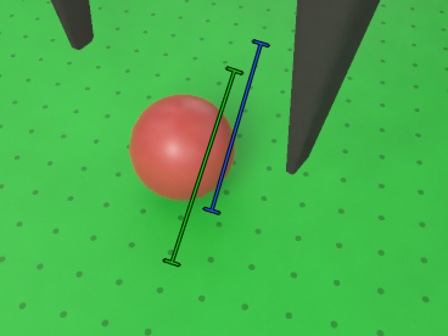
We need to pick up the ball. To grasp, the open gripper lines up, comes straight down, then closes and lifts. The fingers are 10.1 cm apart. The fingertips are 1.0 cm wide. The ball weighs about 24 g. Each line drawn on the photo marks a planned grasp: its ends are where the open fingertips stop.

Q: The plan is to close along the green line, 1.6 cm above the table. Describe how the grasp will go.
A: It's held firmly, and lifts cleanly.
